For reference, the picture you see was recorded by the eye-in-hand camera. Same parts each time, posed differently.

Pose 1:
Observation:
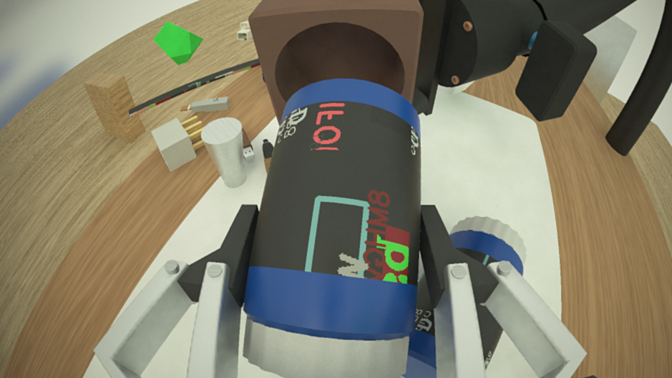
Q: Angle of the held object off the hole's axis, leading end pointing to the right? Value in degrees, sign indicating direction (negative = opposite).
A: +3

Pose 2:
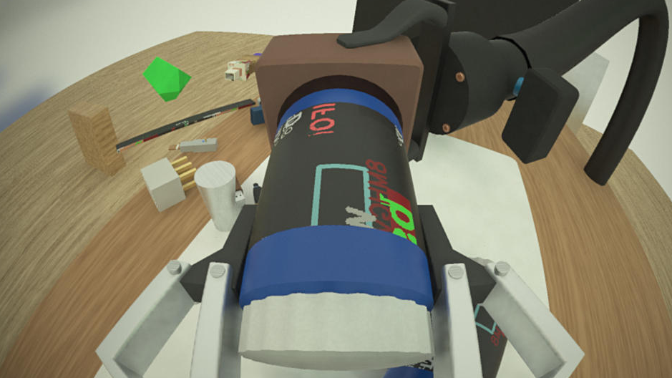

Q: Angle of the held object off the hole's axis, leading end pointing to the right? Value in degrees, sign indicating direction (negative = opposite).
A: 0

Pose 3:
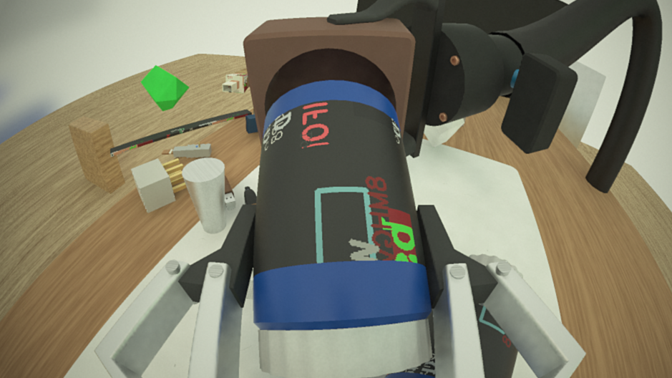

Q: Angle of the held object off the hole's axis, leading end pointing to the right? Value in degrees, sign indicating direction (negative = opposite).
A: -6

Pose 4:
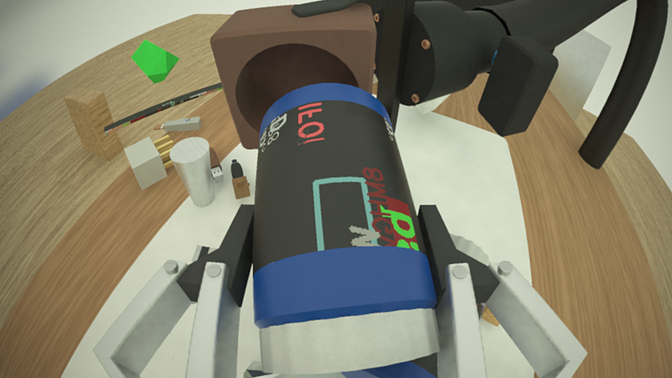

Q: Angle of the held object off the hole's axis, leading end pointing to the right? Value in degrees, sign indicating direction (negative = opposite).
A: -7

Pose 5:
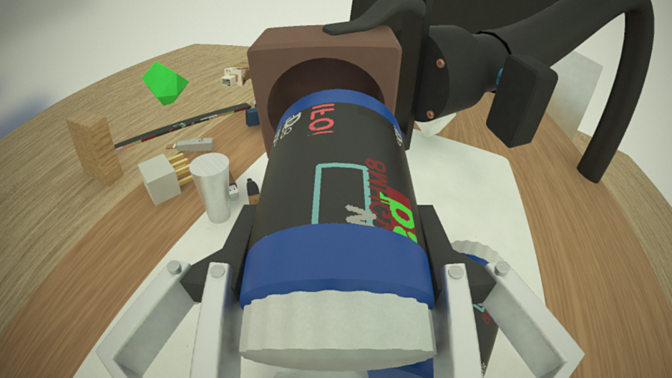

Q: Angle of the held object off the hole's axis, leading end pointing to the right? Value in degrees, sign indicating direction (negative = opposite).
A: 0

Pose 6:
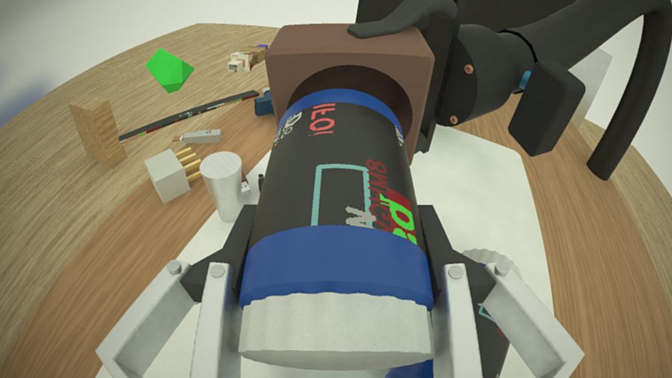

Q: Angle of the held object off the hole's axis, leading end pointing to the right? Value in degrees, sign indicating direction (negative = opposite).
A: 0

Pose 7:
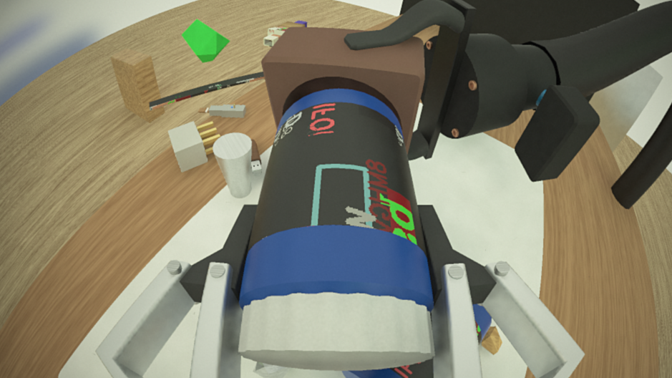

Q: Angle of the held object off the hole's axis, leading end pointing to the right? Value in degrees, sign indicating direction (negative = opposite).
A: -9

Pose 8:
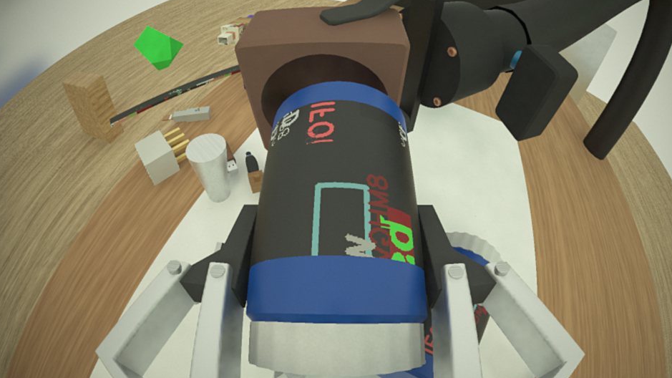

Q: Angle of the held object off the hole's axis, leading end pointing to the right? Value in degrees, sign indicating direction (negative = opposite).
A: 0
